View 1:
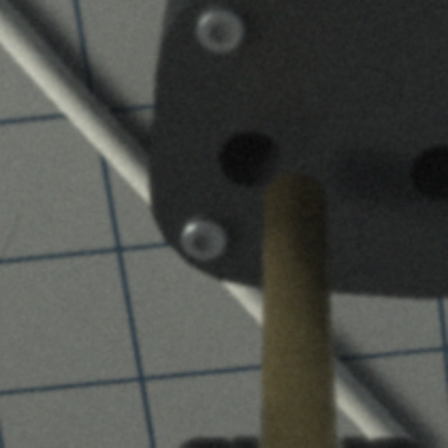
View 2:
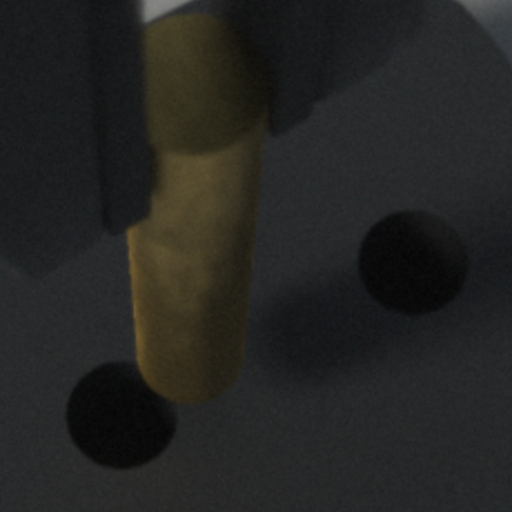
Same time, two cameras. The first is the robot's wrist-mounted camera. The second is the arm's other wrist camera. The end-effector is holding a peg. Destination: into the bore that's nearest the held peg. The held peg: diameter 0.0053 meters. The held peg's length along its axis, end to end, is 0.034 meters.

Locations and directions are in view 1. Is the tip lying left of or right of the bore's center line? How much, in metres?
0.0040 m right
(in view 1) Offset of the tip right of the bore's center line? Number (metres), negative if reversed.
0.0040
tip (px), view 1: (295, 199)
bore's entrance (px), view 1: (250, 159)
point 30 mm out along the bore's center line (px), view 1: (240, 434)
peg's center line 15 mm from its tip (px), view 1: (297, 329)
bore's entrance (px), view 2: (121, 414)
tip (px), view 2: (190, 352)
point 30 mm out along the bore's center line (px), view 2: (100, 220)
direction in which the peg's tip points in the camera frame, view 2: [0.00, 0.25, 0.97]
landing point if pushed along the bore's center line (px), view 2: (190, 379)
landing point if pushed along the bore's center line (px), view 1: (294, 162)
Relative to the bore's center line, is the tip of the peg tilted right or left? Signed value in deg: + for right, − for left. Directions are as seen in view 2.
0
